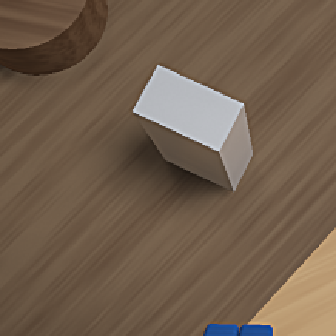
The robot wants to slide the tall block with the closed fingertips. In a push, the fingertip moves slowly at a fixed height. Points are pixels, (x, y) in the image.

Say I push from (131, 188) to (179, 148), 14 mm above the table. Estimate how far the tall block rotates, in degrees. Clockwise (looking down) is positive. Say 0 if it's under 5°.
26
